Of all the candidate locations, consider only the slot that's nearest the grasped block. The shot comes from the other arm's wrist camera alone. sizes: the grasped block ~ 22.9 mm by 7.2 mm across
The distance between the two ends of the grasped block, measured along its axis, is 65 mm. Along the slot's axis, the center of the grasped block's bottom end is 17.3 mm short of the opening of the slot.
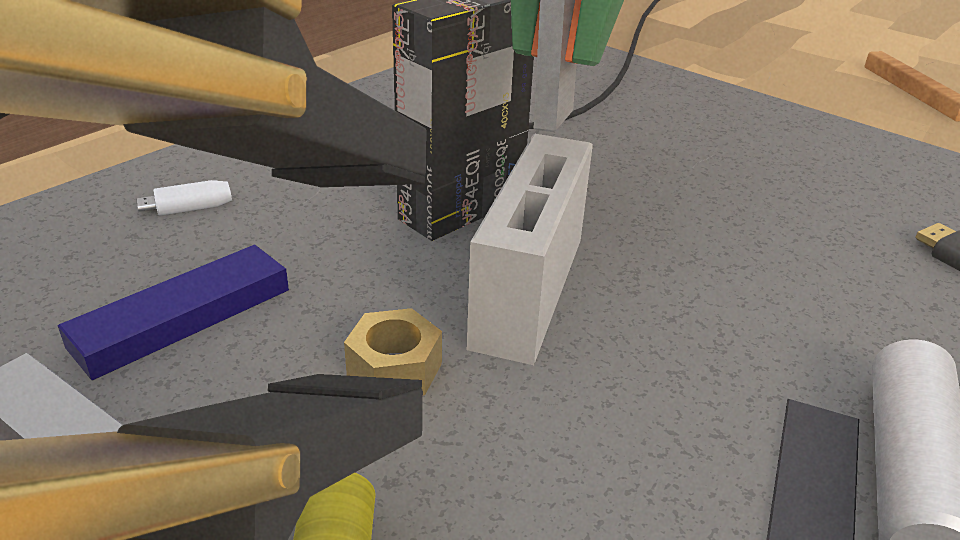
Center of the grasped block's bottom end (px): (553, 121)
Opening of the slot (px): (548, 170)
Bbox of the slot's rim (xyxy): [528, 153, 567, 189]
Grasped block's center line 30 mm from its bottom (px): (559, 27)
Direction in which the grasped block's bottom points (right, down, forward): [-0.02, 0.88, 0.47]
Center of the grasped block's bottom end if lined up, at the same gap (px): (553, 123)
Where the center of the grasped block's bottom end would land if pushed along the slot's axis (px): (549, 168)
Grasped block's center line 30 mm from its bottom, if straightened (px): (562, 30)
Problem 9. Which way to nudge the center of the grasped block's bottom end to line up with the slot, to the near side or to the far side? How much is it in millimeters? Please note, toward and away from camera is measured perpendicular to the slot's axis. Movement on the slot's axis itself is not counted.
Near side, 1.4 mm
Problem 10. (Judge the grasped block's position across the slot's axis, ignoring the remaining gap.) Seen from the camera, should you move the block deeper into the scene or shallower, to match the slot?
Shallower
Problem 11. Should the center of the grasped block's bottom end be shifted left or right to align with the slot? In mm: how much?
Left, 0.1 mm
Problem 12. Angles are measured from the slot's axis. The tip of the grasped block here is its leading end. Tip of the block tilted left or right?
Right
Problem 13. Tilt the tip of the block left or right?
Left
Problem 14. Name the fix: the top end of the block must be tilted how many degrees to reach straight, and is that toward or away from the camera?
7 degrees toward the camera
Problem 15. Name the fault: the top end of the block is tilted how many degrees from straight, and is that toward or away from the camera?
7 degrees away from the camera
